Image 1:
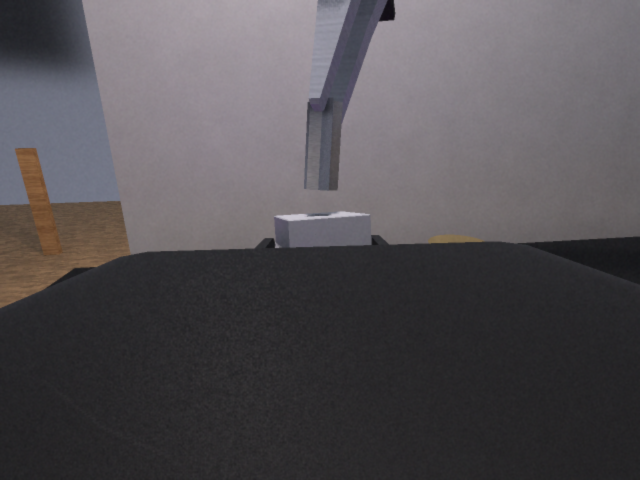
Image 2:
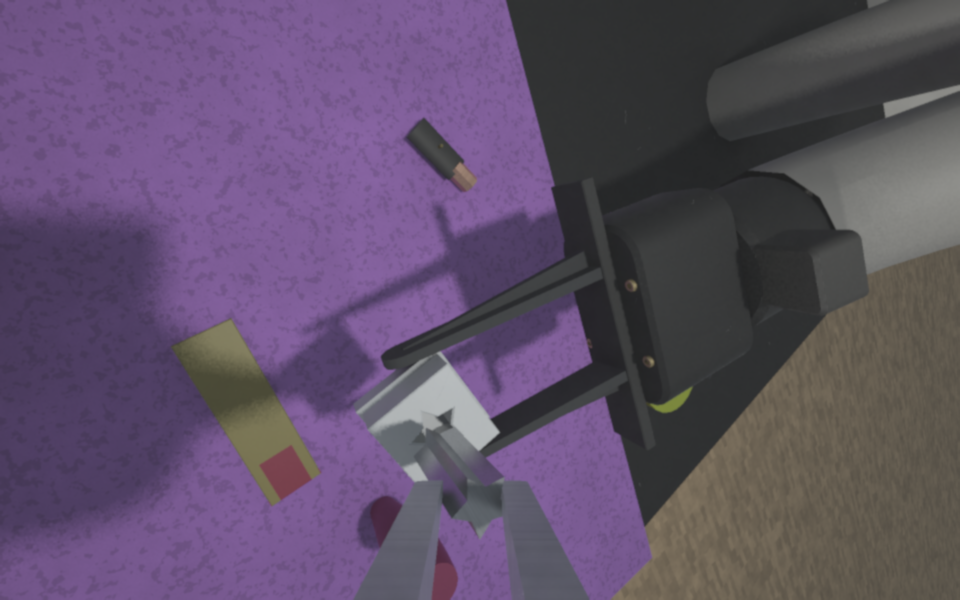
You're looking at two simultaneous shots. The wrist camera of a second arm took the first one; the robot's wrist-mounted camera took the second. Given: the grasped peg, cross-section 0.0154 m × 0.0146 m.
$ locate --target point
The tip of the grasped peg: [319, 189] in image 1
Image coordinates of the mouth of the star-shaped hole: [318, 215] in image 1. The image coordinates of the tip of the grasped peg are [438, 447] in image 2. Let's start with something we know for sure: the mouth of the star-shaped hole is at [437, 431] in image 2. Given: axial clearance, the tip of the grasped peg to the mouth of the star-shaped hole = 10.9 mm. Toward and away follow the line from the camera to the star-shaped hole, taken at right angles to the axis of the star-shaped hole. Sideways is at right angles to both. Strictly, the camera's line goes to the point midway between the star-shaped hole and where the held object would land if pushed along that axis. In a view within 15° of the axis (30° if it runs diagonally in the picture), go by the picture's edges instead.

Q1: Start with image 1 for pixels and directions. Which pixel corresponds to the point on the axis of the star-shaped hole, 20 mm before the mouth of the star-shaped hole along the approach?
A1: [316, 168]
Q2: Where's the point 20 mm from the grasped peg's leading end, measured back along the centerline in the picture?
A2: [322, 143]
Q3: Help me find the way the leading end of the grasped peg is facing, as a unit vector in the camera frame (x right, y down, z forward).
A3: [-0.05, 0.99, 0.16]
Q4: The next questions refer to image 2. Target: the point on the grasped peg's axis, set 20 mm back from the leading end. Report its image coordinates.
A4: [459, 474]
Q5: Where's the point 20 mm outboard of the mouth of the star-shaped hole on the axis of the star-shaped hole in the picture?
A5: [456, 460]
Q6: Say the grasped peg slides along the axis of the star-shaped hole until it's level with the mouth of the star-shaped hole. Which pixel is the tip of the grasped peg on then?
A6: [428, 432]
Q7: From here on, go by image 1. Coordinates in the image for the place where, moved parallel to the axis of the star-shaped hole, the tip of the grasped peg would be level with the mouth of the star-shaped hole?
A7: [320, 214]
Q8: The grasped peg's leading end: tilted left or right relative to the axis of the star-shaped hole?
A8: Left
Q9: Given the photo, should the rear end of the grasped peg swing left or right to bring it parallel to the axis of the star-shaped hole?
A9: Left
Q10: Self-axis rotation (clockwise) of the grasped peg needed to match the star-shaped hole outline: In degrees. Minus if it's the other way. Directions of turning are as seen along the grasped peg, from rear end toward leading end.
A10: -8
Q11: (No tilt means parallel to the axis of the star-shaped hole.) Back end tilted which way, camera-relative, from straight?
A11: Toward the camera.
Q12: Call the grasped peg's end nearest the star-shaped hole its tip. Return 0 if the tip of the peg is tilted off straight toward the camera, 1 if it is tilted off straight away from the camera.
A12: 1
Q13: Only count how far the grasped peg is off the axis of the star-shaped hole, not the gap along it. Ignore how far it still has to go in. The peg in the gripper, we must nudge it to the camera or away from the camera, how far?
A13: To the camera, 2.9 mm.
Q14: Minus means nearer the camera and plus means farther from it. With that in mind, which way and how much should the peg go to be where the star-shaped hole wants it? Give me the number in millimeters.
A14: -2.9 mm
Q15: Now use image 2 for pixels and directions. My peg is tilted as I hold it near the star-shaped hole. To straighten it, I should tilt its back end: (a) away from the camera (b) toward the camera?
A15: a
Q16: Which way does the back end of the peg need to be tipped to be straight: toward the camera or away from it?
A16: The back end needs to be tipped away from the camera.
